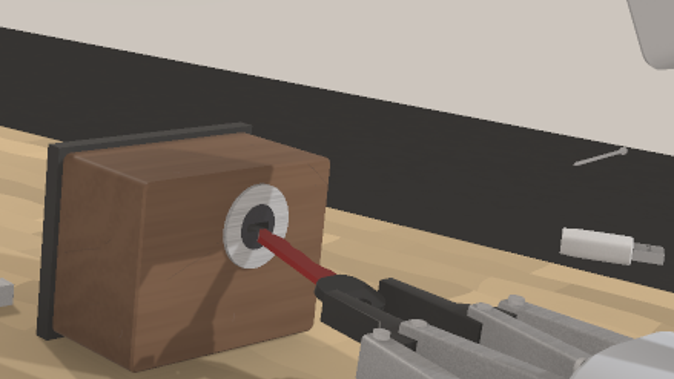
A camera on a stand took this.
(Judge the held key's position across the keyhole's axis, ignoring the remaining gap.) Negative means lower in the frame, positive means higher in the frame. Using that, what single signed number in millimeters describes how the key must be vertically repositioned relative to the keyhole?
+1.1 mm

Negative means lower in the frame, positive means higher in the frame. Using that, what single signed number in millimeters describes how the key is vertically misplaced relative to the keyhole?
-1.1 mm

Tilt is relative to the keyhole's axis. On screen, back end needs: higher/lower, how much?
Higher, 13°

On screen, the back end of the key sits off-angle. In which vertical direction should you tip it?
Up

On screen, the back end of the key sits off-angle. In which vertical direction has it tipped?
Down

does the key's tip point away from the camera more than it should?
no
